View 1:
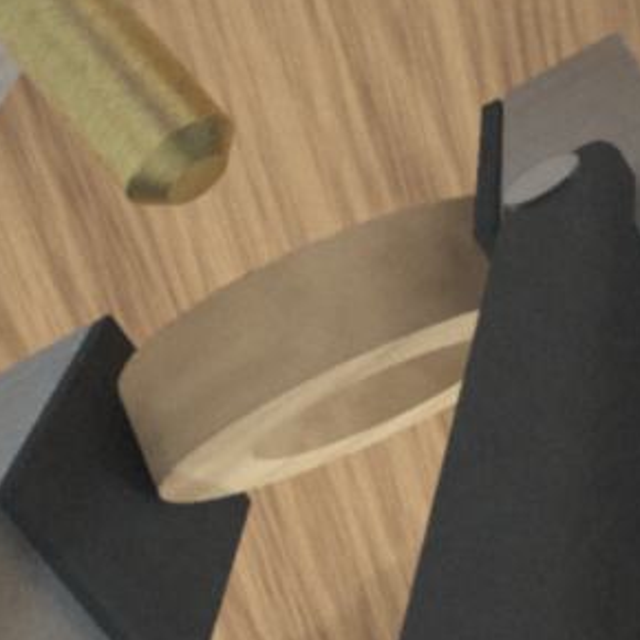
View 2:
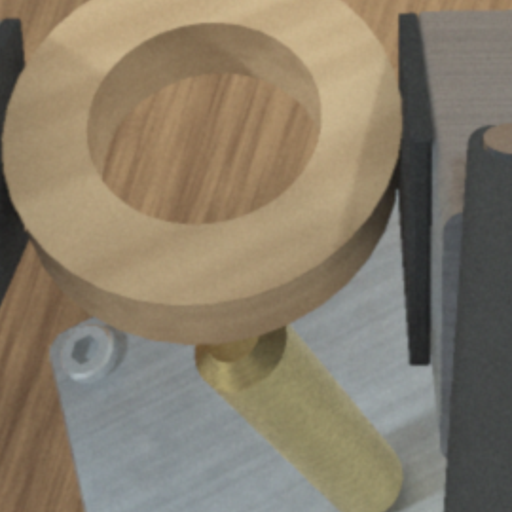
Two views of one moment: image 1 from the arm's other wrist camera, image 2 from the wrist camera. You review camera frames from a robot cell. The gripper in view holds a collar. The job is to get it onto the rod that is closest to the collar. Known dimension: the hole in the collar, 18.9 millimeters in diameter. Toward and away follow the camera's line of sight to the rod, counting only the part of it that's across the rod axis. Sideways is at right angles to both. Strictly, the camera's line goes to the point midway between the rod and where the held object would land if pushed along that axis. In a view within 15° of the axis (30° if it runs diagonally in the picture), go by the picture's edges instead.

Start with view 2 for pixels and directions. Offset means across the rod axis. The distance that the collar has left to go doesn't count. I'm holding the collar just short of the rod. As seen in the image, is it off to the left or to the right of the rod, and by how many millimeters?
To the right, 7.8 mm
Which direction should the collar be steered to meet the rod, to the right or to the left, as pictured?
It should be steered to the left.
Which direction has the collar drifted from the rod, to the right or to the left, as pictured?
It has drifted to the right.
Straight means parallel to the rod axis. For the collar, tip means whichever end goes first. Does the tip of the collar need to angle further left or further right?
Further right
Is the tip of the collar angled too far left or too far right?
Too far left
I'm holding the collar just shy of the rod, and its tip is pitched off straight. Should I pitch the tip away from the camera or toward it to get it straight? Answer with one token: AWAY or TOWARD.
TOWARD
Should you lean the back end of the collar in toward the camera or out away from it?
away
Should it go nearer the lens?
Yes
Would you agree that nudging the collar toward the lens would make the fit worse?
No
